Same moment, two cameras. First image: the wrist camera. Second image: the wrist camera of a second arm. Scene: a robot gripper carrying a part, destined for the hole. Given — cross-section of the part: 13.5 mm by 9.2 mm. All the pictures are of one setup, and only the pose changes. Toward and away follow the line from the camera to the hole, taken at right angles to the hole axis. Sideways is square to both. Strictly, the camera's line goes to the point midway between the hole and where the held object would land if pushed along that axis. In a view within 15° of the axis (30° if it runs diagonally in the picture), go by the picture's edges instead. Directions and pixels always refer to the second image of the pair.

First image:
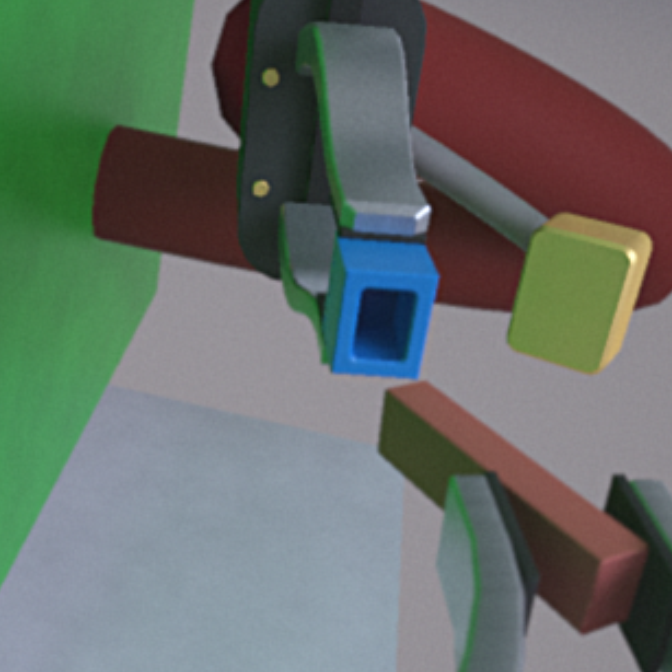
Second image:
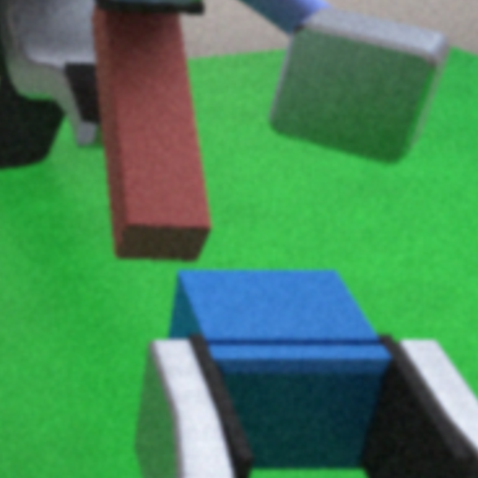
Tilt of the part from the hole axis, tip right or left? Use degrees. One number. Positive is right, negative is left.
-12
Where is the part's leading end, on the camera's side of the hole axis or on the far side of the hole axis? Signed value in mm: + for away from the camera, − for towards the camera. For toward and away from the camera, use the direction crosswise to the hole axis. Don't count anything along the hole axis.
-5.8
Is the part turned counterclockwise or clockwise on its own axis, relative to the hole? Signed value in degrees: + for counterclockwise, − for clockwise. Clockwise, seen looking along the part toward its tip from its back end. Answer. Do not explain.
3
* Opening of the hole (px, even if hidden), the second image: (245, 323)
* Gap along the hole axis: 20.3 mm

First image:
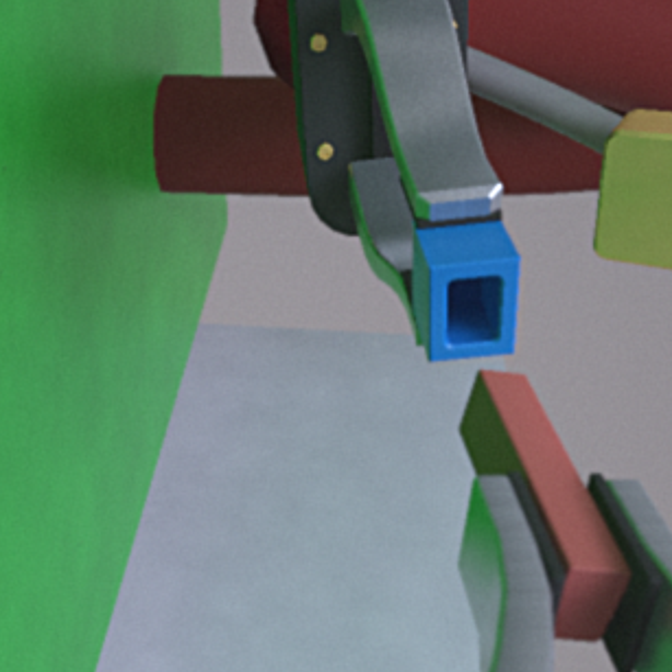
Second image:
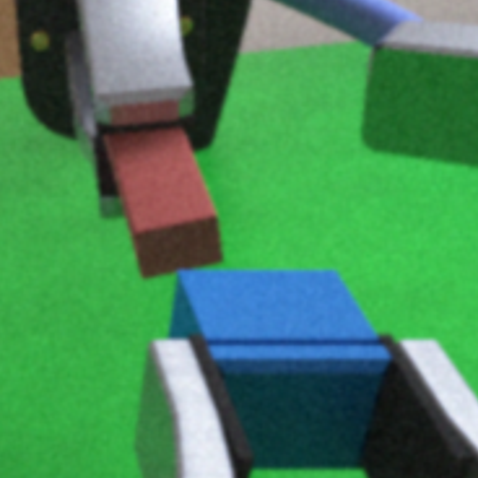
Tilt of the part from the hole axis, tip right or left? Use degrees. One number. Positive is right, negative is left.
-2
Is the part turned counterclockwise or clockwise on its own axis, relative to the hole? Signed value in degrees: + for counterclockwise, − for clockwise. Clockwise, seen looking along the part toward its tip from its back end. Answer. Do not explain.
-15
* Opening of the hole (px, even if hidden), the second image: (245, 323)
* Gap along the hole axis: 26.2 mm

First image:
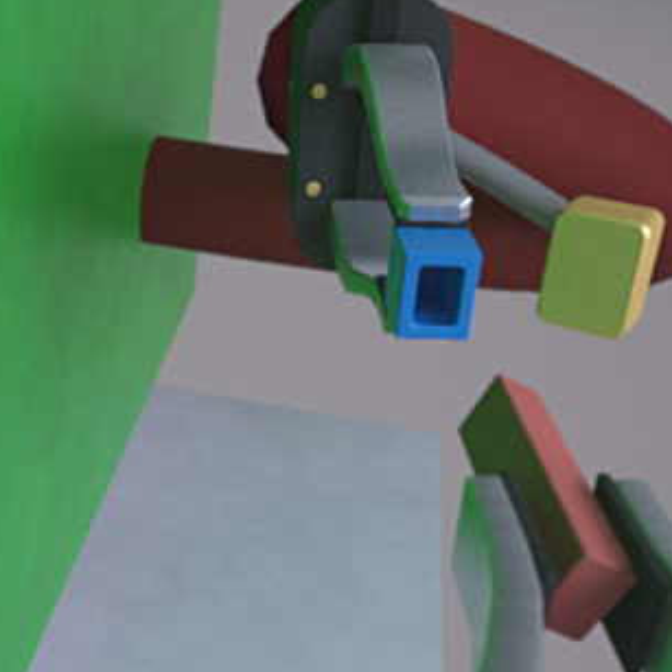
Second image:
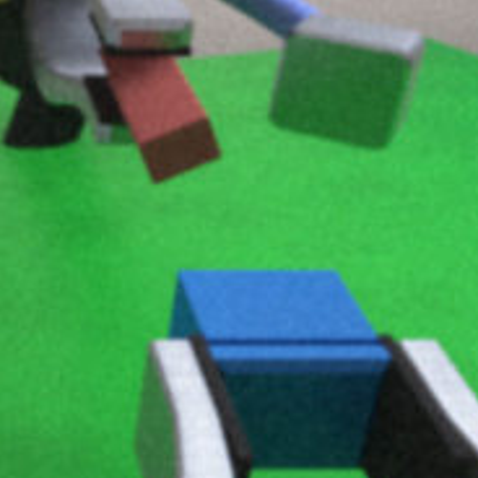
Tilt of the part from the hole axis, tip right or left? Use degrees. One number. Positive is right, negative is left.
0
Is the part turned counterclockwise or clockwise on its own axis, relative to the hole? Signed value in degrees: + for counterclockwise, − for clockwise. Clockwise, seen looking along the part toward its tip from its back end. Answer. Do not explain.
-25
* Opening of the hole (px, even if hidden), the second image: (245, 323)
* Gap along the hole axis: 60.8 mm

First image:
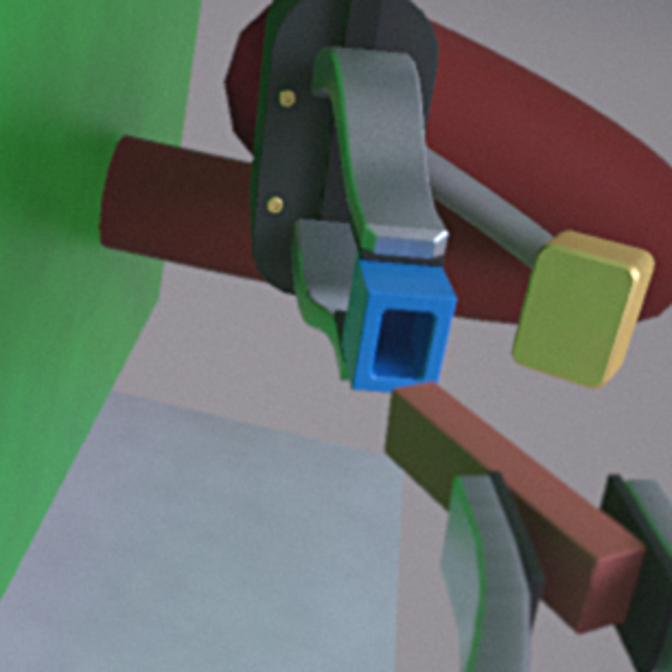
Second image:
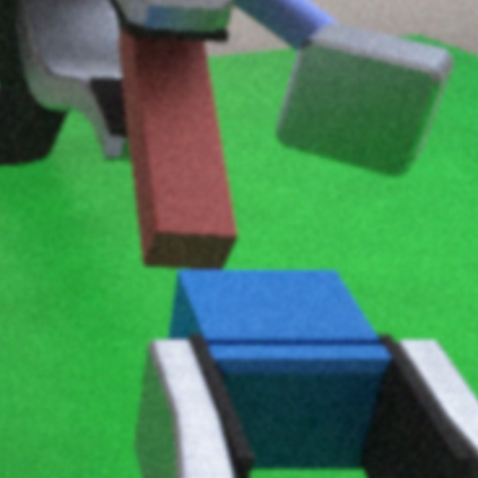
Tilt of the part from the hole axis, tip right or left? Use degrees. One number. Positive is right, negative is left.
-12
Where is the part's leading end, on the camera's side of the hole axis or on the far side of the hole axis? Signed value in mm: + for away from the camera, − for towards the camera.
0.7
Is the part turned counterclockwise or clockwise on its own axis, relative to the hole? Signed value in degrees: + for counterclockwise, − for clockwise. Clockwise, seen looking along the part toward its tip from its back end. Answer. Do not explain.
4
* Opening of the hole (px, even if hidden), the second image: (245, 323)
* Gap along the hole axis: 25.6 mm
